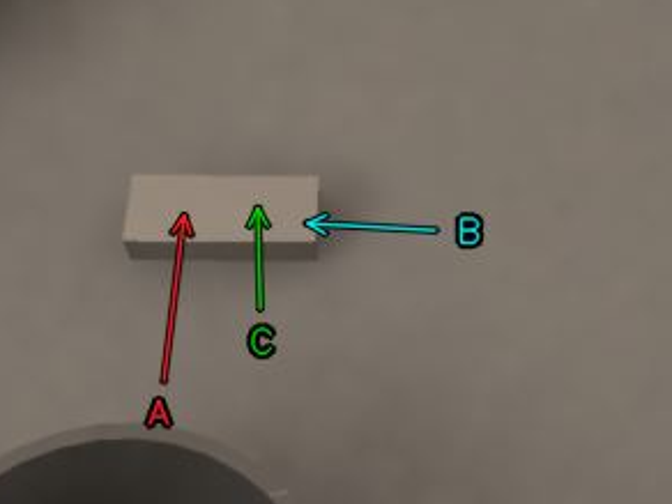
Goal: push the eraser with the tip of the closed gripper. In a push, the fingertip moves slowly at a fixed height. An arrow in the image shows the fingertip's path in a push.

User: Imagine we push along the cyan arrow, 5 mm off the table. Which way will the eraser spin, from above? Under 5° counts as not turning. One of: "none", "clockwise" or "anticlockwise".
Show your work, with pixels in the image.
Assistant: The push goes from (435, 230) to (307, 223).
In the image, it goes mostly left.
The center of mass is at (225, 218).
The push's line passes through the center of mass.
Pushing left, through the center of mass, slides it with almost no turn.
Answer: none
